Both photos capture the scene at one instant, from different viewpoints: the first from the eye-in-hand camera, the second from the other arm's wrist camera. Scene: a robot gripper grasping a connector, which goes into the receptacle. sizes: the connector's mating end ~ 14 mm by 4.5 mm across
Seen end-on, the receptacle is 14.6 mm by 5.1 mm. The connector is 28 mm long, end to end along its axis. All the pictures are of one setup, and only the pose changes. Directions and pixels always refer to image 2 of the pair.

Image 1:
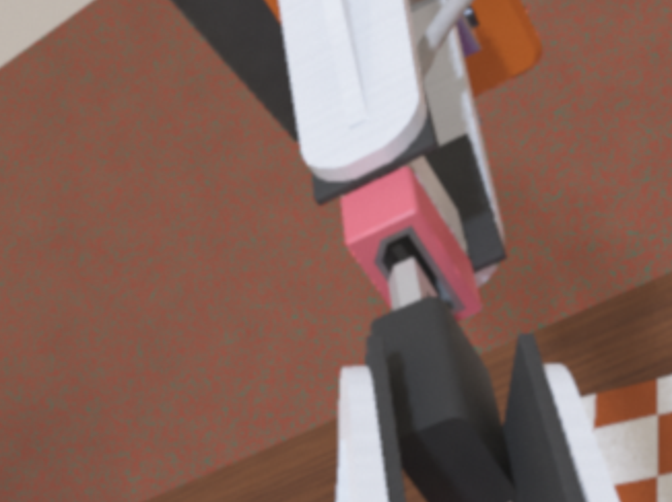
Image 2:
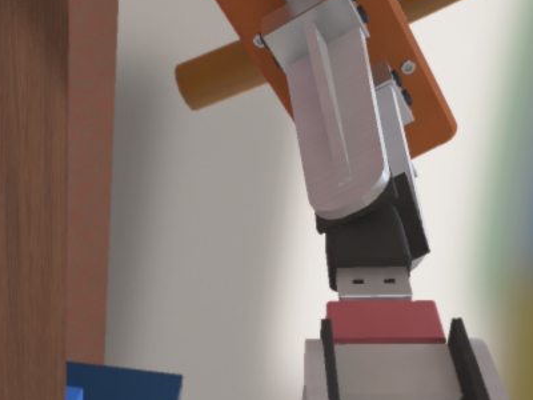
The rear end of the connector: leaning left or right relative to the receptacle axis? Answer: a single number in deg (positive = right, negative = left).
0

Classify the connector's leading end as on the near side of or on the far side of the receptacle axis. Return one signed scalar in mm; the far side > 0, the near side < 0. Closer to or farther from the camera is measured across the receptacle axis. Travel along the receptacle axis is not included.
-0.1

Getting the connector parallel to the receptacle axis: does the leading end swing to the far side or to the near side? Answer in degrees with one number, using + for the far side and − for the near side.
0

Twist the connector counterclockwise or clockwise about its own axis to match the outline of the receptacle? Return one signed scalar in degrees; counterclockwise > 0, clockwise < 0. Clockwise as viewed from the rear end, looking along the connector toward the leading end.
1
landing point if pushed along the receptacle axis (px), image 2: [378, 320]

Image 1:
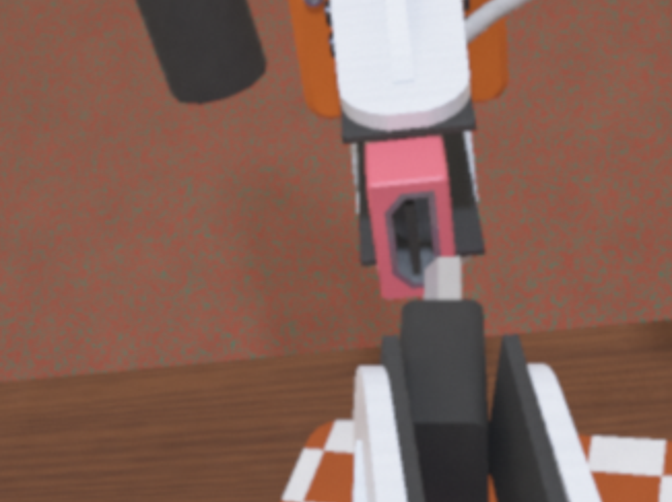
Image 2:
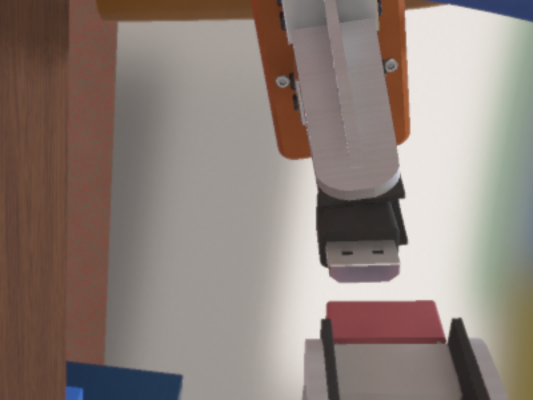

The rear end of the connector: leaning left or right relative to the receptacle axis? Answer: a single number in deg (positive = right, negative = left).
-1

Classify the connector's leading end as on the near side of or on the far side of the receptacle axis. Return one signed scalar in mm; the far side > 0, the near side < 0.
-3.4

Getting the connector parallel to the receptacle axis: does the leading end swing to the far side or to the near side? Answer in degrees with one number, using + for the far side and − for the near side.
4

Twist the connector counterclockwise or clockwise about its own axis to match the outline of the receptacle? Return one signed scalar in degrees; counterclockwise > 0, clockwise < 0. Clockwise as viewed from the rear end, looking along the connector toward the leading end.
2
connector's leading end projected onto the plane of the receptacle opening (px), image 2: [370, 308]
